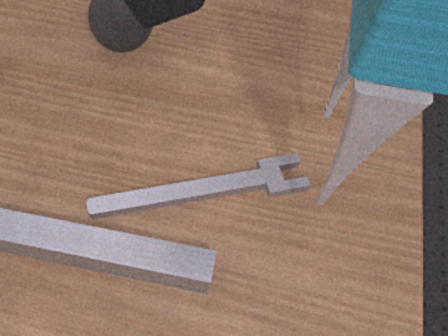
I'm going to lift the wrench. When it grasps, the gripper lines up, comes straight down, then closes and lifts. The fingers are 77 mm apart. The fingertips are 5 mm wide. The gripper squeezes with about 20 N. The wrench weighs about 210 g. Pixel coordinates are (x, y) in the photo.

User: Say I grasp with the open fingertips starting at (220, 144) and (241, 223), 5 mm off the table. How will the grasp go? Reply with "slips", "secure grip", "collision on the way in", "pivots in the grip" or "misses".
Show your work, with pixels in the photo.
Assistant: Way in: clear.
The fingers overlap it by 4 mm from their tips.
Width at the pads: 14 mm
Once gripped, the pads press on it head-on.
Weight: about 210 g
Center of mass: (207, 188), 19 mm horizontally from the middle of where it's gripped
The pads can hold that.
Answer: secure grip
